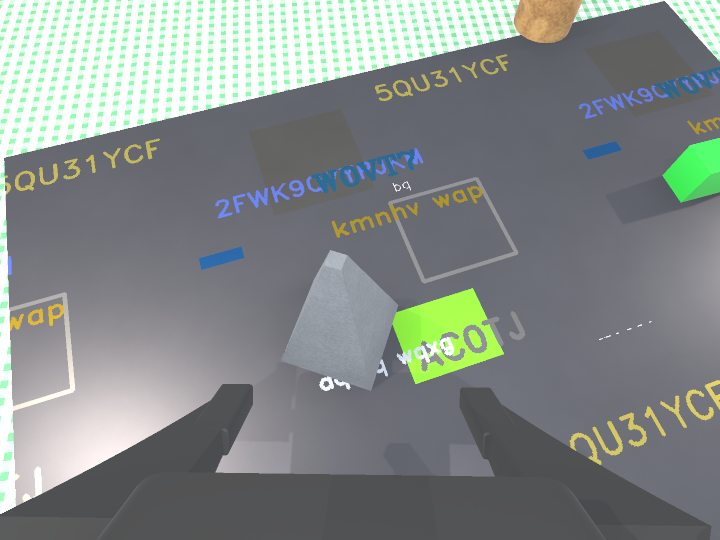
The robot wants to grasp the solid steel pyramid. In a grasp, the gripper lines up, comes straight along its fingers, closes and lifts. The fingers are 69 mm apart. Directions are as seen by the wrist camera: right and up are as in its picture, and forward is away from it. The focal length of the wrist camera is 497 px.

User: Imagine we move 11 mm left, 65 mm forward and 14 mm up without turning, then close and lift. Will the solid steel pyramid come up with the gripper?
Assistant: No
